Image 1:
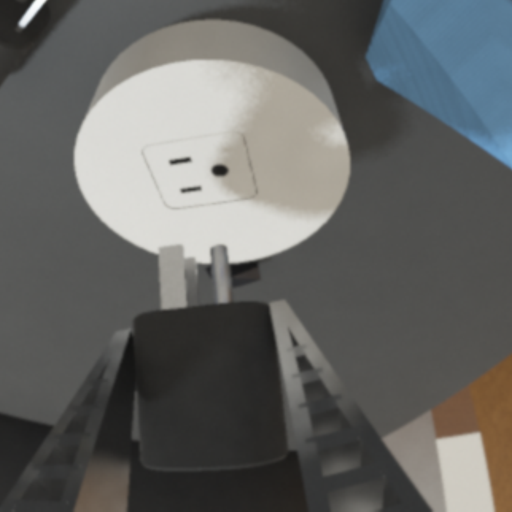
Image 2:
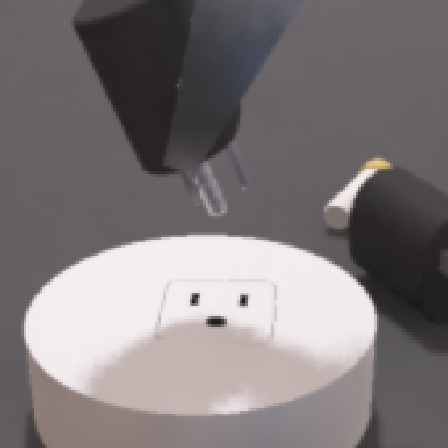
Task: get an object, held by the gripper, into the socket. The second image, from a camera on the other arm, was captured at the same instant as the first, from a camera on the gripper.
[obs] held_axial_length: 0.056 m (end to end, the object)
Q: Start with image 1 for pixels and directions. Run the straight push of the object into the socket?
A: No. Swing the object's rear end 8 degrees left and 20 degrees towards the camera, pivoting on its leading end. Move the object 0.001 m away from the camera. Then push it straight in.
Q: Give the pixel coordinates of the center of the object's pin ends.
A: [196, 249]
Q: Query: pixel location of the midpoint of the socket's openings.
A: [201, 173]
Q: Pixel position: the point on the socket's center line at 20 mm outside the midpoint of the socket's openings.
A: [197, 221]
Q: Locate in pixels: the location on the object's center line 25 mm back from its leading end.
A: [204, 343]
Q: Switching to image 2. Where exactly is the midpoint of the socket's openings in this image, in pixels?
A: [217, 309]
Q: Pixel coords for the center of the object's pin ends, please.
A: [221, 200]
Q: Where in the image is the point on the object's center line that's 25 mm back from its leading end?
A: [180, 109]
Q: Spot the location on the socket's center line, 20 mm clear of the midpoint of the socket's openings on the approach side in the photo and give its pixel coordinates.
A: [216, 239]
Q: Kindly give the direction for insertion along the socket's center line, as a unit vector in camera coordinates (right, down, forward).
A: [0.03, 0.87, 0.49]
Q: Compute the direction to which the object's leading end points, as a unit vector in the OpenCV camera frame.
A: [0.39, 0.80, 0.45]
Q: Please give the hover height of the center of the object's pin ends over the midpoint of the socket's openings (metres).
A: 0.031
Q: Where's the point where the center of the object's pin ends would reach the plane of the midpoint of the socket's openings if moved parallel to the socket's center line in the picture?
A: [222, 311]
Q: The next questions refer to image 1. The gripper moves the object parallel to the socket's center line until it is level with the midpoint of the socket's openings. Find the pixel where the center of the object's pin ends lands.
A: [202, 170]
